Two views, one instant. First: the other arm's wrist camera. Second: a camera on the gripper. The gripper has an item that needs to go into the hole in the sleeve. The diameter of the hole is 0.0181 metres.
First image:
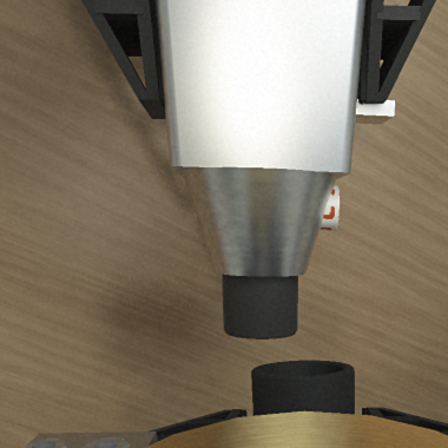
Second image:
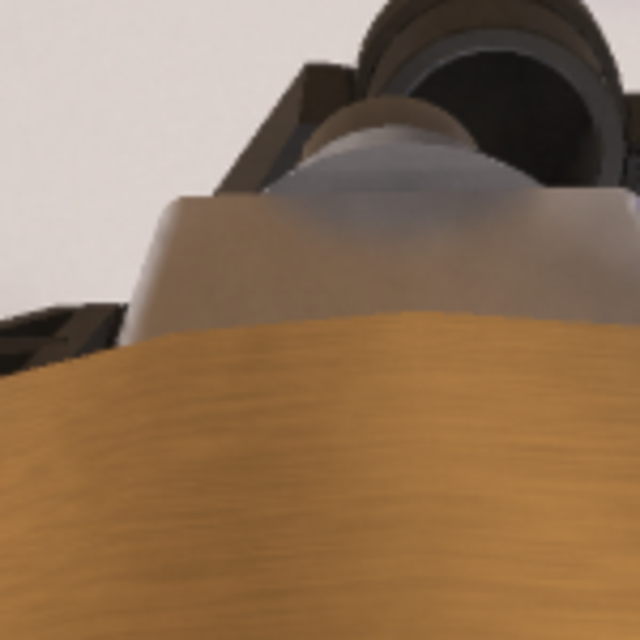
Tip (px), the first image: [260, 332]
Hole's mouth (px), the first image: [302, 368]
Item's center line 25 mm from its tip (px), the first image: [260, 208]
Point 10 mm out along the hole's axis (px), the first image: [301, 322]
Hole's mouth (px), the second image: [494, 153]
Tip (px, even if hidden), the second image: [390, 183]
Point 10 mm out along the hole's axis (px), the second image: [498, 185]
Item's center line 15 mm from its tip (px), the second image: [396, 255]
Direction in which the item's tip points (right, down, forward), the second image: [-0.04, -0.41, 0.91]
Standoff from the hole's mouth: 8.2 mm
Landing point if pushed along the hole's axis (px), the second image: [391, 157]
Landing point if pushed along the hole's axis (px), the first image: [262, 370]
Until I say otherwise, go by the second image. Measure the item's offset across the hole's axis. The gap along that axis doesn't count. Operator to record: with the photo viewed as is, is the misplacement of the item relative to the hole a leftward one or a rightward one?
Leftward
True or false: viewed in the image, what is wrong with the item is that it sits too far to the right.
False
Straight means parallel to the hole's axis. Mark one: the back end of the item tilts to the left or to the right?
right
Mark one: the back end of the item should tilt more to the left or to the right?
left
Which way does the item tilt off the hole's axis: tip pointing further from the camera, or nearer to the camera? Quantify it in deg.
Nearer, 6°
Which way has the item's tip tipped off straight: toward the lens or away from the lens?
Toward the lens, by 6°.
